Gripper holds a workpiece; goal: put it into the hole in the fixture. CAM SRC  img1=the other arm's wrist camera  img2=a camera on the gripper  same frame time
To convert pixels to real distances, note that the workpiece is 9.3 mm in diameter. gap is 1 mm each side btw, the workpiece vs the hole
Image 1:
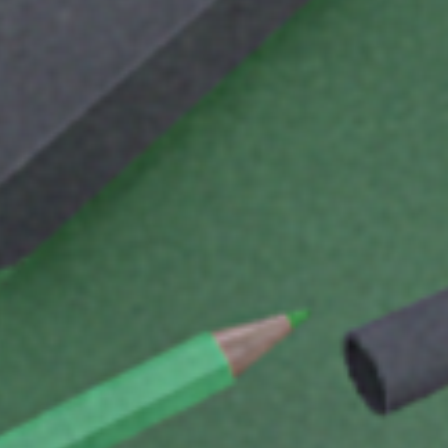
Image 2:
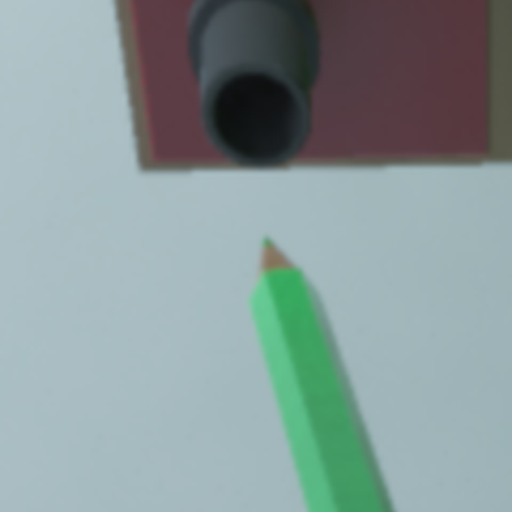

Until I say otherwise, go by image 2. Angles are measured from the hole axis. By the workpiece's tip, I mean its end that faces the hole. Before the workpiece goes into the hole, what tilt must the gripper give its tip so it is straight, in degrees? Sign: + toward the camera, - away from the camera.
-2°

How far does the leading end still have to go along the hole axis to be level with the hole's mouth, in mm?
0 mm

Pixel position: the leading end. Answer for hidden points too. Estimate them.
(266,240)

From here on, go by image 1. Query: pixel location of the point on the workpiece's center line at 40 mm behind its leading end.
(83,427)

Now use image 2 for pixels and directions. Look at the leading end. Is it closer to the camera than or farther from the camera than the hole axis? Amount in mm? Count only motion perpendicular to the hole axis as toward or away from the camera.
Farther, 17 mm

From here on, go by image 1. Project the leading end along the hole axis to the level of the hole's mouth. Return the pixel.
(310,311)

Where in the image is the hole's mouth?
(363,374)

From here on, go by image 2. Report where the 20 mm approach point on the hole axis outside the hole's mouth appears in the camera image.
(258,180)

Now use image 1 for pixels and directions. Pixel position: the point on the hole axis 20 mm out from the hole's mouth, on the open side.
(248,427)

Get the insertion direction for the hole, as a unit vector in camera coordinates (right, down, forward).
[0.86, -0.42, 0.29]

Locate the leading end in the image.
(309,311)

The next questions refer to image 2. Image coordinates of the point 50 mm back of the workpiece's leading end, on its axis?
(329,441)

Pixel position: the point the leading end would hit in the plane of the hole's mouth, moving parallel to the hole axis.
(266,239)

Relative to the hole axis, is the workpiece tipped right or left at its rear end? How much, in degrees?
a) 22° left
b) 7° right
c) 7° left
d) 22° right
b

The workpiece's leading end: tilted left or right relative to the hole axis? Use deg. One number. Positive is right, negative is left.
-7

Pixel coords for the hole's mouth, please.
(256,116)

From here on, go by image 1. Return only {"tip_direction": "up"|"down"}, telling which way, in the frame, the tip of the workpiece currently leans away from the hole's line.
{"tip_direction": "up"}
